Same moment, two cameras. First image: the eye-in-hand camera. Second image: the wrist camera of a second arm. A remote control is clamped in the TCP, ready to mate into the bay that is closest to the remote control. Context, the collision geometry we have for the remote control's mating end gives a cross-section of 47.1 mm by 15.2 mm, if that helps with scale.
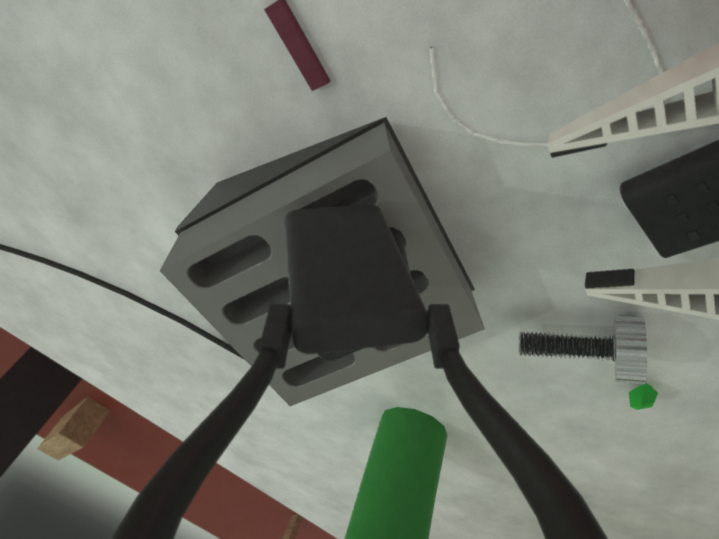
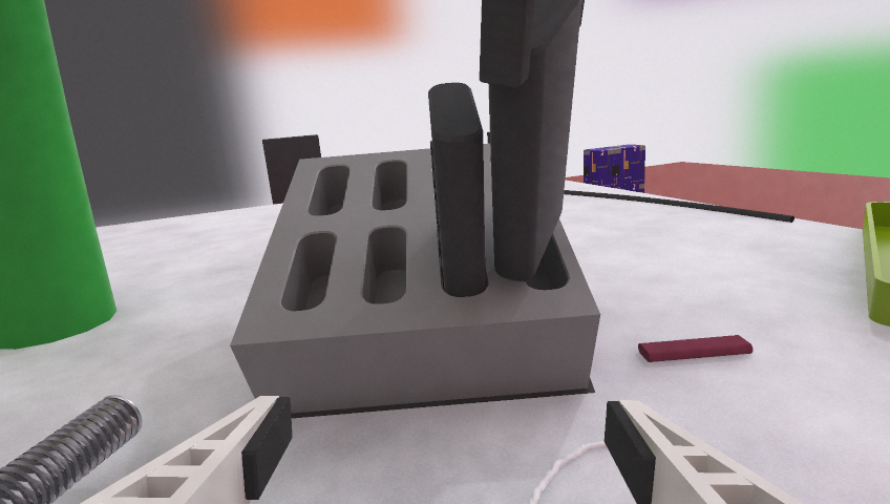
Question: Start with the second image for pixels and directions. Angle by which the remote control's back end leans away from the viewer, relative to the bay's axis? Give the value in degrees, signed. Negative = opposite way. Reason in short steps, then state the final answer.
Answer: Tip at (529, 238)
50 mm back along its center line: (534, 126)
If it were straight, that would be at (536, 115)
The difference has a component of 8.8 px toward the viewer
At about 1.26 px/mm, that's 8.8 / 1.26 = 7.0 mm
Its back end leans asin(7.0 / 50) = 8° that way, so its tip points away from the viewer
Answer: -8
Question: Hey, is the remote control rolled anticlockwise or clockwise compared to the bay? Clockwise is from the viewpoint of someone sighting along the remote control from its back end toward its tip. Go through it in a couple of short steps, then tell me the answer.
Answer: Across its tip, its midline runs from (514, 234) to (546, 242)
Matched to the bay, that would run from (513, 240) to (546, 236)
So it's rolled about 29° clockwise
Answer: clockwise
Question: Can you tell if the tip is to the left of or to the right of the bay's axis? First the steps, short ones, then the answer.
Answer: Tip at (529, 238), bay at (536, 248)
Gap along the axis ≈ 4.7 mm
Pushed straight in, it lands at (529, 248)
Its miss has a component of 6.5 px to the left
Scale that way ≈ 2.58 px/mm
Offset = 6.5 / 2.58 = 2.5 mm
Answer: left
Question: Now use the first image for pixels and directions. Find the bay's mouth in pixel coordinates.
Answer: (331, 211)
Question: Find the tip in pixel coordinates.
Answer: (333, 220)
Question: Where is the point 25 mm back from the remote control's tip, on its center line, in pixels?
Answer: (340, 246)
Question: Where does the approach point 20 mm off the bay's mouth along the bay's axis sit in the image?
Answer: (330, 232)
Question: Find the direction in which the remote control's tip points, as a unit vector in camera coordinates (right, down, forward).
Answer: [-0.16, -0.54, 0.83]
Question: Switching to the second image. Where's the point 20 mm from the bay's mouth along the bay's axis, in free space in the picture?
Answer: (538, 205)
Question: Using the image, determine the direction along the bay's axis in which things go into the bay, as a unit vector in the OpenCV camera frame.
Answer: [0.06, 0.79, 0.60]
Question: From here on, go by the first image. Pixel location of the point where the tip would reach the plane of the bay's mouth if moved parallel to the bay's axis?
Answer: (333, 215)
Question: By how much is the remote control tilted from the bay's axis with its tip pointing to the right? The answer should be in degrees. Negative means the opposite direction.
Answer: -8
